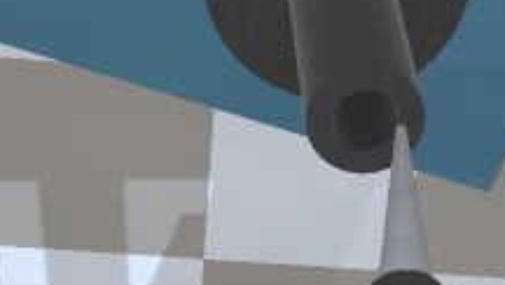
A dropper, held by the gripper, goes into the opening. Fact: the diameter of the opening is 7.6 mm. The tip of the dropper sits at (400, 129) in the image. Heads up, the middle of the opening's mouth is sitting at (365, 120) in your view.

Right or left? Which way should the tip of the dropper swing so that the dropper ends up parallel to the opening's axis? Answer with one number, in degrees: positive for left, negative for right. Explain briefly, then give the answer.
Tip at (400, 129)
20 mm back along its center line: (403, 230)
If it were straight, that would be at (423, 231)
The difference has a component of 18.9 px left
At about 9.8 px/mm, that's 18.9 / 9.8 = 1.9 mm
Its tail end leans asin(1.9 / 20) = 5° that way, so its tip points right
=> 5

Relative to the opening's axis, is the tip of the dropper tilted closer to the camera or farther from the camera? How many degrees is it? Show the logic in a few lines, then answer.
If it were straight, the dropper would be seen about 31° from end-on
It's seen about 30° from end-on
Its tail end leans 31 - 30 = 1° closer to the camera, so its tip points farther from the camera
=> 1° farther

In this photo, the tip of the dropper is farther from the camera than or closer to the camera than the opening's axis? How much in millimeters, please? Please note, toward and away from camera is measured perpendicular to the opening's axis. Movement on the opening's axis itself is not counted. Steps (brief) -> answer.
Tip at (400, 129), opening at (365, 120)
Gap along the axis ≈ 2.0 mm
Pushed straight in, it lands at (398, 120)
Its miss has a component of 6.0 px farther from the camera
Scale that way ≈ 7.97 px/mm
Offset = 6.0 / 7.97 = 0.8 mm
=> 0.8 mm farther

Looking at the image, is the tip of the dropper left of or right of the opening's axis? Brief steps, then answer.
Tip at (400, 129), opening at (365, 120)
Gap along the axis ≈ 2.0 mm
Pushed straight in, it lands at (398, 120)
Its miss has a component of 32.9 px right
Scale that way ≈ 8.89 px/mm
Offset = 32.9 / 8.89 = 3.7 mm
=> right

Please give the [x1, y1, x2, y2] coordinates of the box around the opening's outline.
[331, 90, 399, 150]

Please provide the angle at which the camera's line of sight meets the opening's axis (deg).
30
